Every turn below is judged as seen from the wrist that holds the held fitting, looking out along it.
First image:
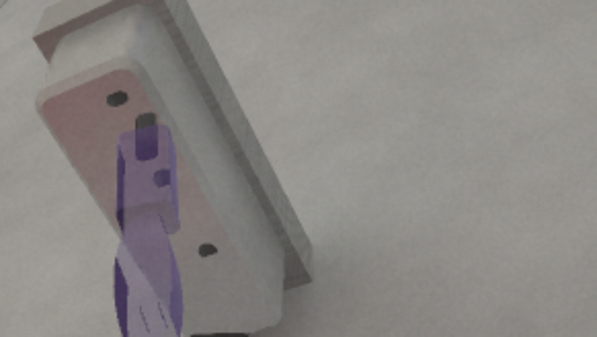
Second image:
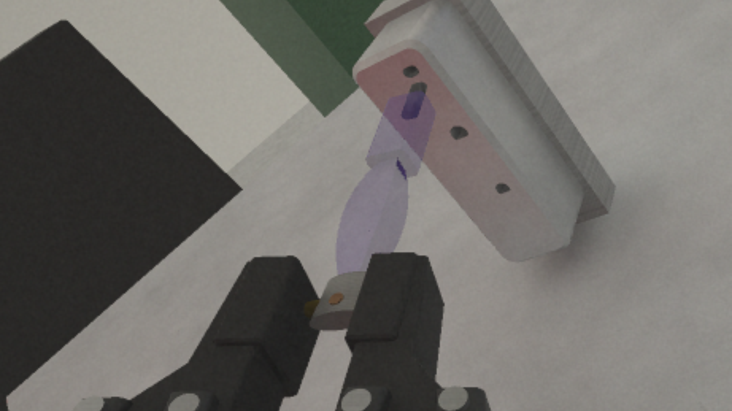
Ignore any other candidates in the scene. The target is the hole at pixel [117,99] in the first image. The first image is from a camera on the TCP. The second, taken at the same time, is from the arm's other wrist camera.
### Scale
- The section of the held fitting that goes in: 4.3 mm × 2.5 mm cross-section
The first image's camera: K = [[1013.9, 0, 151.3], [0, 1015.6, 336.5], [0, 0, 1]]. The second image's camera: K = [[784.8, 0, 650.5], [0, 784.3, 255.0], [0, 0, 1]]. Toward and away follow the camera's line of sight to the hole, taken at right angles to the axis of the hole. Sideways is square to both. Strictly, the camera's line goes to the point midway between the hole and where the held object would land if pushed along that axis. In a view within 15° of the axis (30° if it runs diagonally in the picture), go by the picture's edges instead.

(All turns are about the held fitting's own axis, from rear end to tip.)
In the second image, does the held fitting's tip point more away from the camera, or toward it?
away
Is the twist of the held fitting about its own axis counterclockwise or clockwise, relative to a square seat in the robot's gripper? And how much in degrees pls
counterclockwise, 13°
